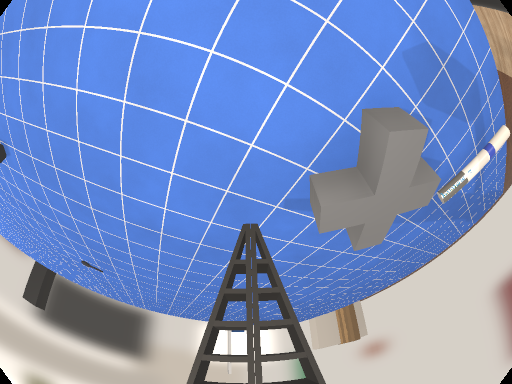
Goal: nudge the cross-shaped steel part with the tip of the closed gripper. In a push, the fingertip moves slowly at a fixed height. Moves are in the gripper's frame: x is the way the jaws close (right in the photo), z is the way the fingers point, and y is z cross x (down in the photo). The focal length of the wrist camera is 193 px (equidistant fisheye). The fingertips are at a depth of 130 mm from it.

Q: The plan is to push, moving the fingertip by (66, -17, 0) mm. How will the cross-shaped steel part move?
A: It slides along with almost no turn.

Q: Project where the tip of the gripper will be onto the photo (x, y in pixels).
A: (347, 209)

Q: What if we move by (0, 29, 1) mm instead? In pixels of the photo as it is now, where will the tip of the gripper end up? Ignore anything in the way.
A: (250, 248)

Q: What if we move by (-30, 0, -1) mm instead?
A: (207, 229)

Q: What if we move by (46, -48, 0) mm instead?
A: (335, 172)

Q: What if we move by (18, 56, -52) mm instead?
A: (275, 317)

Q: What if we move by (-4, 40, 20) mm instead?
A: (245, 236)

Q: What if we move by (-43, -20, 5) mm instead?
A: (183, 205)
